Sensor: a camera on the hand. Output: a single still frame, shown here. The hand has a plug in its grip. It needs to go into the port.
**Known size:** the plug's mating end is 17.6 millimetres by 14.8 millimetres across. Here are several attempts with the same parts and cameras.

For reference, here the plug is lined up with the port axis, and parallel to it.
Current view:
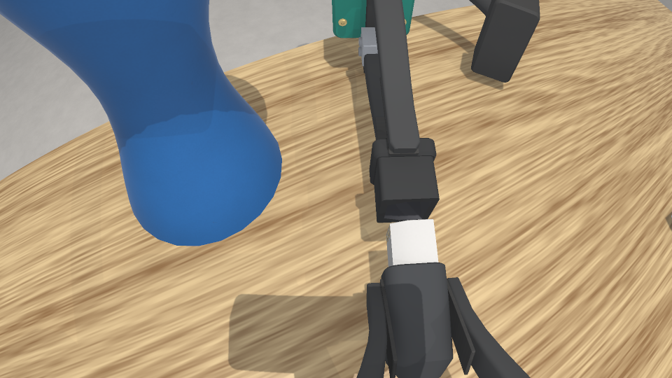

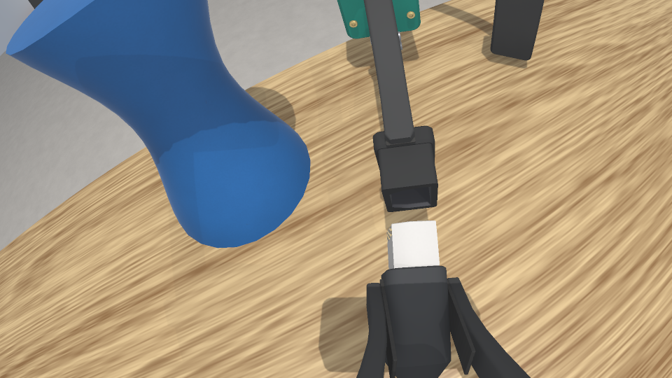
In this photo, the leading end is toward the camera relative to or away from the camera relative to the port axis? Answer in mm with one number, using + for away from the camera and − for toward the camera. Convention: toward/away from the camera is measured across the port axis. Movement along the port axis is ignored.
-4.4
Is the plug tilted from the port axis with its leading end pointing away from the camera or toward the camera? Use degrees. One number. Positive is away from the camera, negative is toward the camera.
-5
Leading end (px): [409, 227]
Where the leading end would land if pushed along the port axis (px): [406, 194]

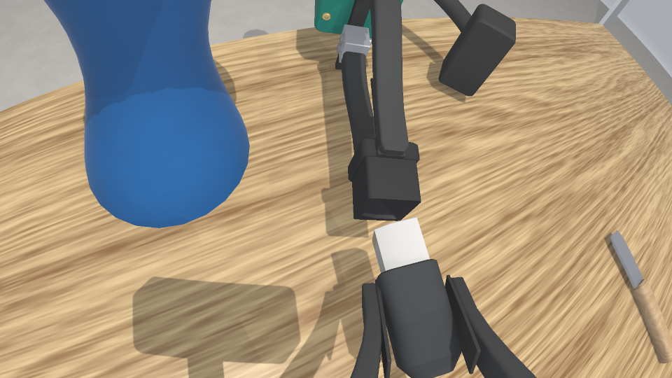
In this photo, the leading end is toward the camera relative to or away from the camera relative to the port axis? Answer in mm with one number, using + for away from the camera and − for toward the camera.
-5.2
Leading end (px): [392, 229]
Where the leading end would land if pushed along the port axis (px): [390, 205]

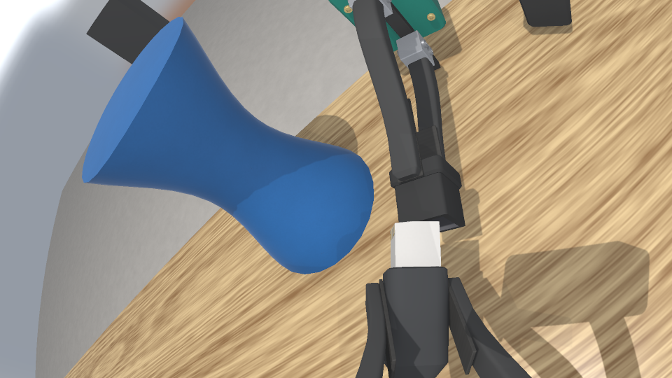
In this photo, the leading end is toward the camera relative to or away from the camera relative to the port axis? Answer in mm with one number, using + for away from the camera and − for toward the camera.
-15.4
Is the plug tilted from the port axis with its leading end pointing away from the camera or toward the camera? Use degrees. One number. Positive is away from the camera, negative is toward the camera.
-2
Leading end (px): [413, 227]
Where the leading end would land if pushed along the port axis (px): [411, 217]

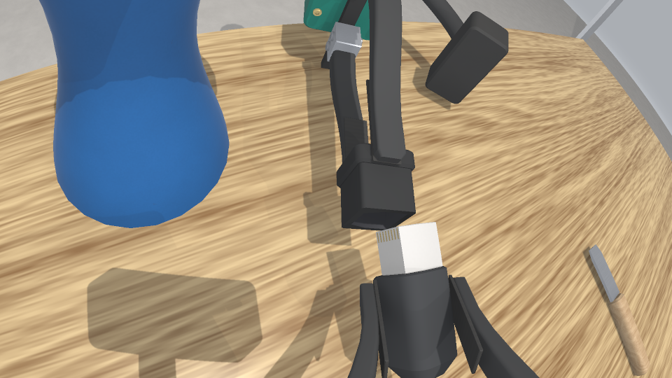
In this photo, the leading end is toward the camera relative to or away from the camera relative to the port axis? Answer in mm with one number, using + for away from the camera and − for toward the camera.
-3.5
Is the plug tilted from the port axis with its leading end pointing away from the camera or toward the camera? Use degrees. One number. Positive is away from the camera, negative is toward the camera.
-13
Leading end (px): [403, 227]
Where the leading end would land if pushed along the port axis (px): [402, 215]

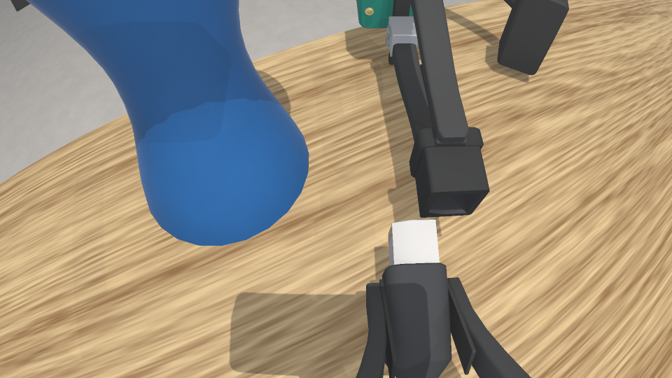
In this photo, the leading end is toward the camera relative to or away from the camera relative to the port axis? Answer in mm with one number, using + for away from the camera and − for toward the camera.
6.1
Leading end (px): [410, 227]
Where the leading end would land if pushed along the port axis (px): [409, 216]
